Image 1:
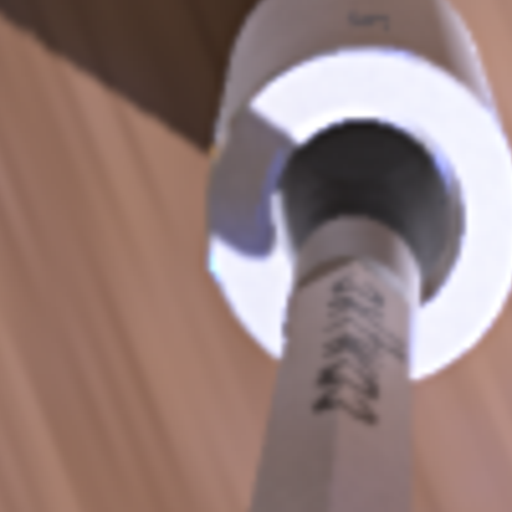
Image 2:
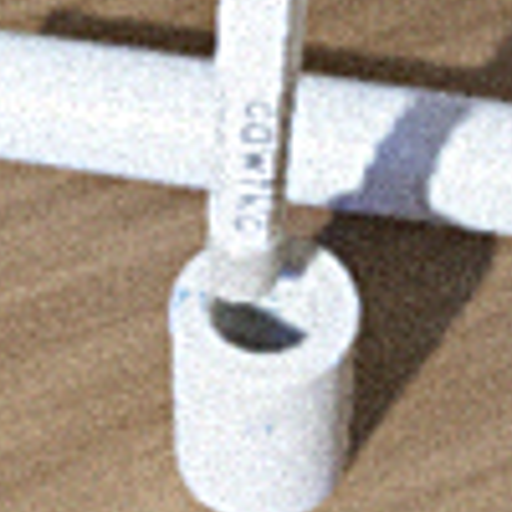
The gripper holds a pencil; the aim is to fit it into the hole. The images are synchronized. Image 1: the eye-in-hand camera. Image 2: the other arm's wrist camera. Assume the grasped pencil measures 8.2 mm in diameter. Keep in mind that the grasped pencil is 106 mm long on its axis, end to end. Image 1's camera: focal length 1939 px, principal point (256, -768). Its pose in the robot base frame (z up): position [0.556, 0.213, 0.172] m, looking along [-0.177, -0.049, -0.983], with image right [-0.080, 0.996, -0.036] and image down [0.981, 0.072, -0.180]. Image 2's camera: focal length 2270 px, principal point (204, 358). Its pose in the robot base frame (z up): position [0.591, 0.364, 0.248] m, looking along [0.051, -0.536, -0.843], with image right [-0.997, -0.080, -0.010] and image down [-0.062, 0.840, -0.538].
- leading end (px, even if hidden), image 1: (356, 281)
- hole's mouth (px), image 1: (362, 215)
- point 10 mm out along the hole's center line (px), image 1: (365, 267)
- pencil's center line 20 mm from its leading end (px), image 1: (344, 393)
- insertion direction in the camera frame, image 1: [0.04, 0.18, 0.98]
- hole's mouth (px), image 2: (265, 305)
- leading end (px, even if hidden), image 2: (242, 279)
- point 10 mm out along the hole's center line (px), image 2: (266, 255)
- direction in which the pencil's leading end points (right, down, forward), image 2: [-0.03, 0.58, 0.82]
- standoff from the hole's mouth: 4.7 mm
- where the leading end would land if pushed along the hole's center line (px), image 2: (242, 302)
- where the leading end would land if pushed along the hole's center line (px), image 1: (355, 257)
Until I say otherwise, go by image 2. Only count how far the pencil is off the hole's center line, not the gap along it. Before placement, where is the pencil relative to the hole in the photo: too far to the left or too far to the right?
It's too far to the left.
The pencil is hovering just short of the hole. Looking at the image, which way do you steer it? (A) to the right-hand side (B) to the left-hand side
A
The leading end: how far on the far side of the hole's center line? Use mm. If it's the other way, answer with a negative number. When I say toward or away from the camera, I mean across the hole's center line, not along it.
+0.5
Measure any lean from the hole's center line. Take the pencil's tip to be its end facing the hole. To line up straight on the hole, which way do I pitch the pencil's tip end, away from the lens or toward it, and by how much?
Away from the lens, 3°
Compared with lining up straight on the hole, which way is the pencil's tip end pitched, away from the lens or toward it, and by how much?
Toward the lens, 3°
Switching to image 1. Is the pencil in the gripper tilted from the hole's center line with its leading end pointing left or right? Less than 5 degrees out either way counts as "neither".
neither
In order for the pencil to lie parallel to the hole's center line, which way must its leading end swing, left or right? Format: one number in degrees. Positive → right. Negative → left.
-3
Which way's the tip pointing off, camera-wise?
Away from the camera.
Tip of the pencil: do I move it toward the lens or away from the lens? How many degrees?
Toward the lens, 3°
